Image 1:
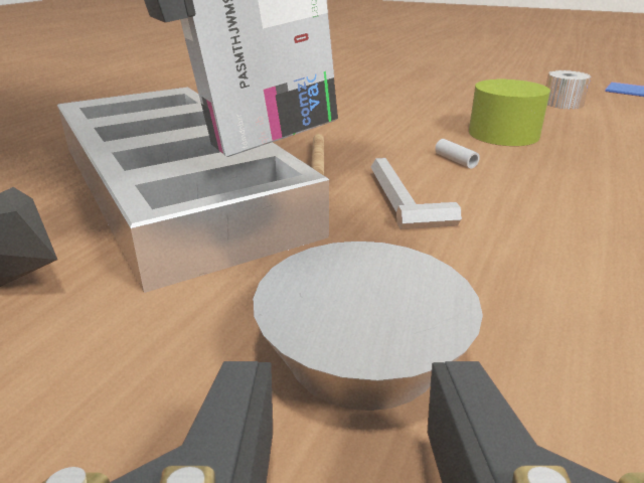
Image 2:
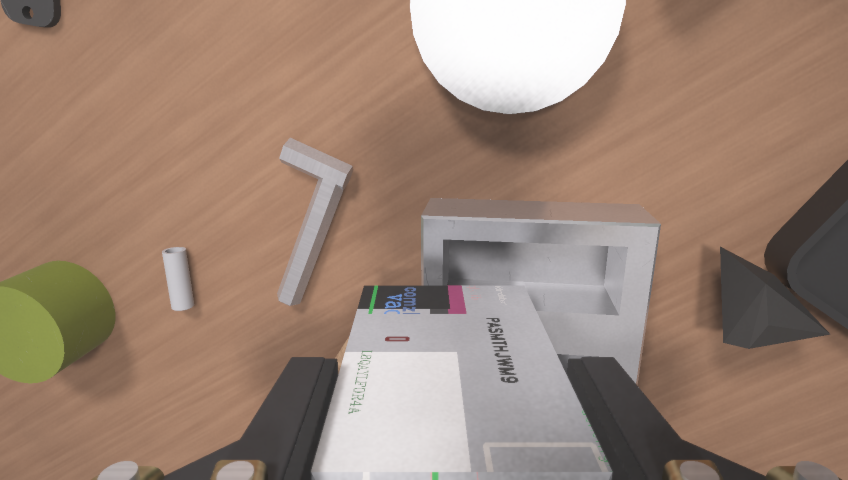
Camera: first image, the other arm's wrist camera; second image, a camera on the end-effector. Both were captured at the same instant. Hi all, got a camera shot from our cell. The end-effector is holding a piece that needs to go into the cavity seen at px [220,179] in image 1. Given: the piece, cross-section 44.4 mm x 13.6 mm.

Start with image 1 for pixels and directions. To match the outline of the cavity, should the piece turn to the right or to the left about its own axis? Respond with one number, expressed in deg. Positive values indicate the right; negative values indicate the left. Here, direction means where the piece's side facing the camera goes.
0
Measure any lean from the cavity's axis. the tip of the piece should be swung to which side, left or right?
left
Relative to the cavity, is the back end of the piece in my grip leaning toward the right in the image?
No
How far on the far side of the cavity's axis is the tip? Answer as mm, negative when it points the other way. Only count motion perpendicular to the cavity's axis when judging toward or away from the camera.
15.1
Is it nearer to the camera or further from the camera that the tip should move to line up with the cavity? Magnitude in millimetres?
nearer, 15.1 mm
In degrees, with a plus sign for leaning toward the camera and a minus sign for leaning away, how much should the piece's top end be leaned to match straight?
-3°
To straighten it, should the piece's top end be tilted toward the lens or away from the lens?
Away from the lens, 3 degrees.
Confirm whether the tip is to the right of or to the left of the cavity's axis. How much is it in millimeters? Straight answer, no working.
right, 20.4 mm
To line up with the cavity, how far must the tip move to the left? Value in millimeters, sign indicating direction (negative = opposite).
20.4
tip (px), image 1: x=276, y=133
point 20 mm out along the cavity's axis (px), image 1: x=214, y=121
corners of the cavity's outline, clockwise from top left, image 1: x=134, y=185, x=275, y=155, x=302, y=174, x=152, y=209
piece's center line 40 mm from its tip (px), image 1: x=255, y=14
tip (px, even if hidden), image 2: x=443, y=306
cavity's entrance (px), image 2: x=531, y=277
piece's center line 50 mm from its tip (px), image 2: x=453, y=418
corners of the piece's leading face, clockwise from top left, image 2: x=368, y=287, x=519, y=287, x=517, y=324, x=369, y=324
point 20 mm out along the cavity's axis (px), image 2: x=536, y=306
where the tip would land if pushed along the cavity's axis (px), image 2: x=446, y=292
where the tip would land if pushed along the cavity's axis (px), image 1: x=277, y=160
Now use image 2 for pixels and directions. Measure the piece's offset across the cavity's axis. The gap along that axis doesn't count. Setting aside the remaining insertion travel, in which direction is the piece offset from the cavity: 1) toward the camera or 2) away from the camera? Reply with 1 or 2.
2
